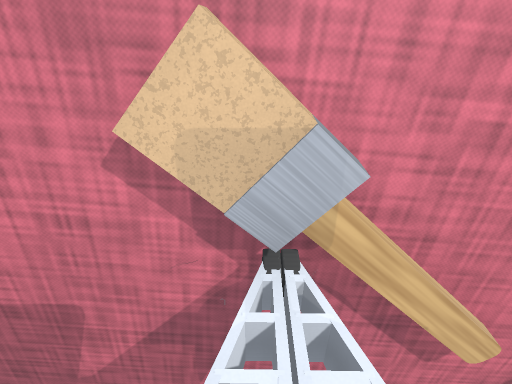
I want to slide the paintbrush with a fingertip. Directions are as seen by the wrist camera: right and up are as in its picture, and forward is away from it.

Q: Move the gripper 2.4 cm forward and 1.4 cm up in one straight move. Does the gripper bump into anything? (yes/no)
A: yes
